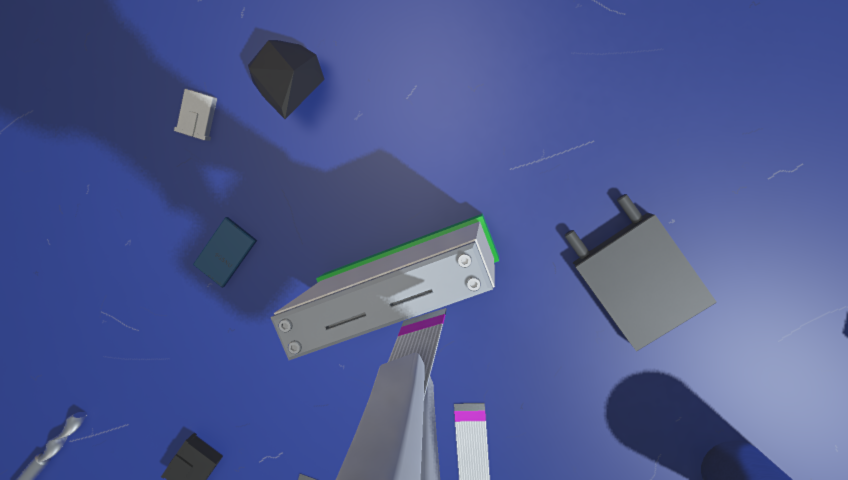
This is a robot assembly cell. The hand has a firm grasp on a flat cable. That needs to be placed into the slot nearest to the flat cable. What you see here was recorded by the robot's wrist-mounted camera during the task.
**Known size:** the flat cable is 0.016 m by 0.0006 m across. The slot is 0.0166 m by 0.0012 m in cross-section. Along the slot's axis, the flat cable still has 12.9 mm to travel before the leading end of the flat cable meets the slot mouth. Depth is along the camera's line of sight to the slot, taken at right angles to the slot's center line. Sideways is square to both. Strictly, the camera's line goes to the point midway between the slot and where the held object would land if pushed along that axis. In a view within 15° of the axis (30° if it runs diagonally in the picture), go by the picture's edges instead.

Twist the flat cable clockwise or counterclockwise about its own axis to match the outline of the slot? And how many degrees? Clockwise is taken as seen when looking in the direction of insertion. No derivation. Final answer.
0 degrees
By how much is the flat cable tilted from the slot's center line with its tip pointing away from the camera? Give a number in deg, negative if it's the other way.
-13
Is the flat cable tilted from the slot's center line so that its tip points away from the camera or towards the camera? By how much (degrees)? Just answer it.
13 degrees towards
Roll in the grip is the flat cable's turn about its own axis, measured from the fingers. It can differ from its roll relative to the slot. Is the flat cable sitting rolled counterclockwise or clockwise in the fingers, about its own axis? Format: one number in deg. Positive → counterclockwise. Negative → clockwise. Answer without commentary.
0
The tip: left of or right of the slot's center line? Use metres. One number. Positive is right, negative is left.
+0.0071
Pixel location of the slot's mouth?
[410, 298]
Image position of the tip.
[424, 315]
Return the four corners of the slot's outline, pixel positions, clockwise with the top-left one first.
[389, 304], [431, 289], [432, 292], [390, 307]
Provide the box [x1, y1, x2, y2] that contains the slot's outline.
[389, 289, 432, 307]
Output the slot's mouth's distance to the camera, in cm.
19.4 cm
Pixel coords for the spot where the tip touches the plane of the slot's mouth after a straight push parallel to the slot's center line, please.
[429, 305]
